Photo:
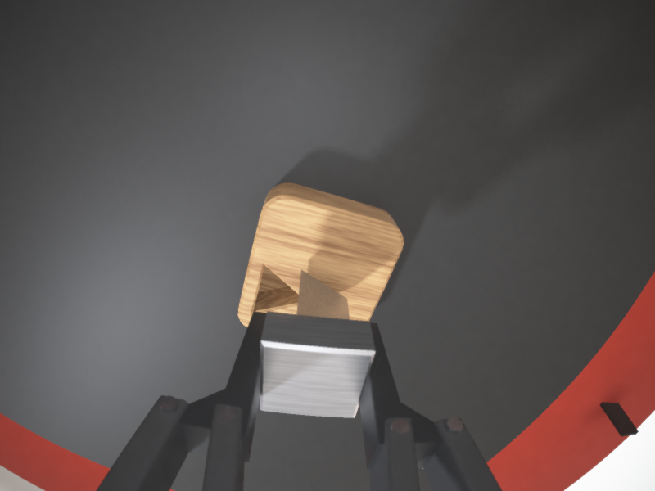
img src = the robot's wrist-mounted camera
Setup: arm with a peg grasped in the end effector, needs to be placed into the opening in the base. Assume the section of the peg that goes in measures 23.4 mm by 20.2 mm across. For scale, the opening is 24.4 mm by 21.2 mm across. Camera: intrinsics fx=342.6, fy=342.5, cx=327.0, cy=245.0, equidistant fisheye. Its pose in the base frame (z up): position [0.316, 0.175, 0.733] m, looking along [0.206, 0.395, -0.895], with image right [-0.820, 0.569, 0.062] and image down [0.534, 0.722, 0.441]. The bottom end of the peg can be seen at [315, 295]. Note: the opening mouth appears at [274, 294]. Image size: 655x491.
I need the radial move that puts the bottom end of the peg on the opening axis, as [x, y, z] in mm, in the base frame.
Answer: [15.0, -8.4, 0.0]
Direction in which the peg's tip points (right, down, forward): [-0.02, -0.43, 0.90]
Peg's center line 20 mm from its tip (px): [314, 325]
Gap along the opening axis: 4 mm
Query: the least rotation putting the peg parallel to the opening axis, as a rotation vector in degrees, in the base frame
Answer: [-2, -2, 0]
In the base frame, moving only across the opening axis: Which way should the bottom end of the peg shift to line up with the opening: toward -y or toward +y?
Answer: -y
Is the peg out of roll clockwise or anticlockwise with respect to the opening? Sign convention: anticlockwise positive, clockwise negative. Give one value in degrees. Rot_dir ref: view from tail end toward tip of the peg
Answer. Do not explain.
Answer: +10
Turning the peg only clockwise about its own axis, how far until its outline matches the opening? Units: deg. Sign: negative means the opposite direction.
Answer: +10
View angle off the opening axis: 35°
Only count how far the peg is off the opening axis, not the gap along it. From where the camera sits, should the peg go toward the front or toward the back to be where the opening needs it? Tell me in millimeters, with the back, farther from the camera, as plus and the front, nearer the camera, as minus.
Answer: +3 mm
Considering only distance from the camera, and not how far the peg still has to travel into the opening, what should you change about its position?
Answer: Move it farther from the camera
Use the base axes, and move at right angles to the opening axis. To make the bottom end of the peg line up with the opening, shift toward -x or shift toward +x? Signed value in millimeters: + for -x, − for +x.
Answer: -15
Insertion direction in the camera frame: [-0.06, -0.44, 0.90]
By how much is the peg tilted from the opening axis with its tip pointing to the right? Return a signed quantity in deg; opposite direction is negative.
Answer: +3
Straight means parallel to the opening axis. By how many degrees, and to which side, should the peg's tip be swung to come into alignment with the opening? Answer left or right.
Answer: 3 degrees, left
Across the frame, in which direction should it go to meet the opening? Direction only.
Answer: left
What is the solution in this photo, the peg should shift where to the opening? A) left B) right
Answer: A
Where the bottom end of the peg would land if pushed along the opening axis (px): [314, 290]
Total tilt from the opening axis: 3°
